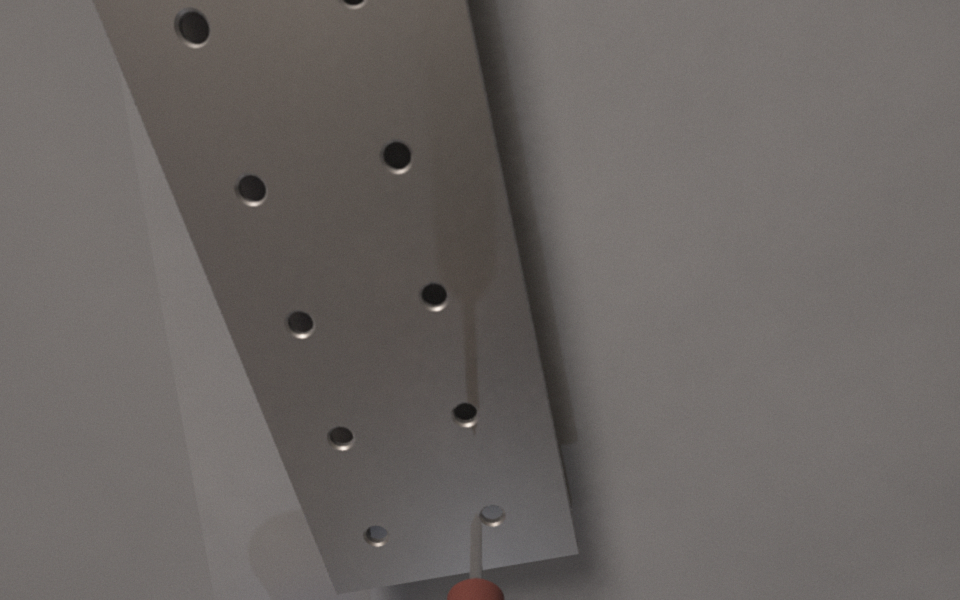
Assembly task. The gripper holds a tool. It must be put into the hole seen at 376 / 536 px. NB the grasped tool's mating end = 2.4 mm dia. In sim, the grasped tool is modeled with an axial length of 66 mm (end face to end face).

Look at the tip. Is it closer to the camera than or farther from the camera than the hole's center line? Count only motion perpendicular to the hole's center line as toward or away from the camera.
Closer
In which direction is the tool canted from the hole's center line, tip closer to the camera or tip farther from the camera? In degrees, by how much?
0 degrees
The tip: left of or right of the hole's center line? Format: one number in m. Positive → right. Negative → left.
0.0219
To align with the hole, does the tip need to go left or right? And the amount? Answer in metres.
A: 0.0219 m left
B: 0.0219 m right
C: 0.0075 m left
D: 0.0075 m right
A
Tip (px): (476, 513)
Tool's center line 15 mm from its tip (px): (476, 567)
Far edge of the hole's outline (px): (375, 544)
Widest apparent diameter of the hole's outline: 22 px
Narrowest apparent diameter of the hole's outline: 17 px
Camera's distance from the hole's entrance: 15.7 cm
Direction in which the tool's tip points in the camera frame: [0.00, -0.37, 0.93]
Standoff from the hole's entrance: 0.0091 m
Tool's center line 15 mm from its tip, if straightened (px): (476, 567)
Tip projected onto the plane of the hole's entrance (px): (476, 486)
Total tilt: 0 degrees
